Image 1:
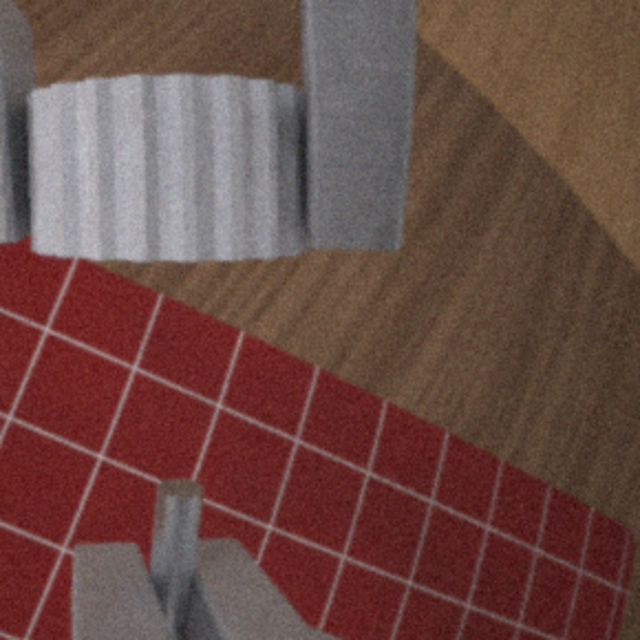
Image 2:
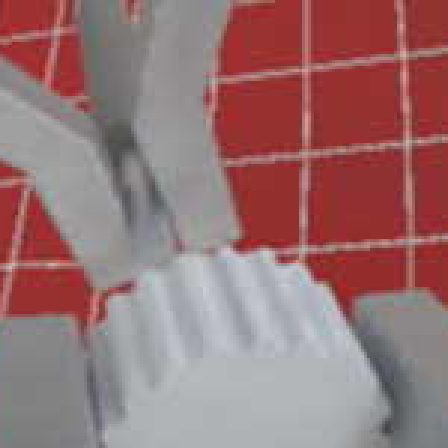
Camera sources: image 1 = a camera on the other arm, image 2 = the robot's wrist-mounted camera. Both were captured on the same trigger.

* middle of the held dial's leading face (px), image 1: (169, 247)
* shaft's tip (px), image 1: (180, 487)
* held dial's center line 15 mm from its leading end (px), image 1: (166, 116)
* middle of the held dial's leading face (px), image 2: (211, 364)
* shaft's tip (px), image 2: (158, 262)
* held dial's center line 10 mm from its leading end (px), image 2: (229, 419)
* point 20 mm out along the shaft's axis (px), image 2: (175, 341)
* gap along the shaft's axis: 31.2 mm
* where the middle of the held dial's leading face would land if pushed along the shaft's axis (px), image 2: (177, 234)
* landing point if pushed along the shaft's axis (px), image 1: (154, 498)
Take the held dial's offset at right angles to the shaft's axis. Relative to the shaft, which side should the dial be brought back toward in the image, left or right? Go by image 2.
Left
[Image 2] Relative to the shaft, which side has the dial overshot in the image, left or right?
Right
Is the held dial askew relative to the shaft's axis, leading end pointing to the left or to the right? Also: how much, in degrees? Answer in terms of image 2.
left, 2.3°
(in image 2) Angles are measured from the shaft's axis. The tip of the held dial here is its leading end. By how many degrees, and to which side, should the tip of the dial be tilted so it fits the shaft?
2.3° to the right
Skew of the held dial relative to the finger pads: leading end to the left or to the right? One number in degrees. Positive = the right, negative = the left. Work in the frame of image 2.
0.0
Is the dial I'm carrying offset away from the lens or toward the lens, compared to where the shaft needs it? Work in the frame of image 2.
It's offset toward the lens.
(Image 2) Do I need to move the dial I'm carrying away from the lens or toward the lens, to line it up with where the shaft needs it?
I need to move it away from the lens.
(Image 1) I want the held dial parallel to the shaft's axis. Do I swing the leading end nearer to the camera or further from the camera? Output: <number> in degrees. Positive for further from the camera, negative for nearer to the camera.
+0.9
